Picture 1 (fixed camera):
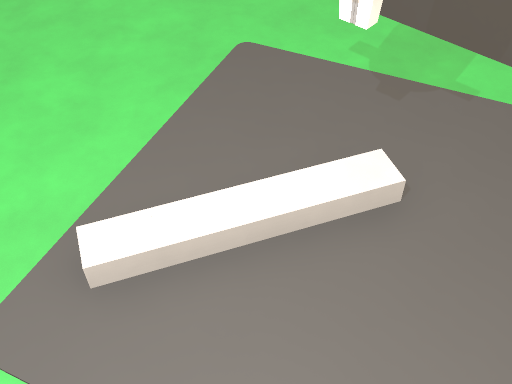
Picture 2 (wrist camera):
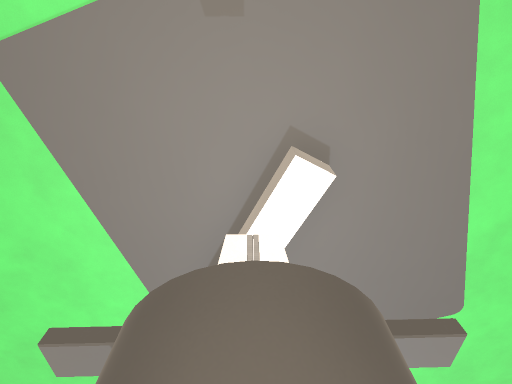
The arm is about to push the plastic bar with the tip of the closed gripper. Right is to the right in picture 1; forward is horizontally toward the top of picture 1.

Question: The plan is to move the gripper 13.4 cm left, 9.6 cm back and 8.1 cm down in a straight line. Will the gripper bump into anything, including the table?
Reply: No
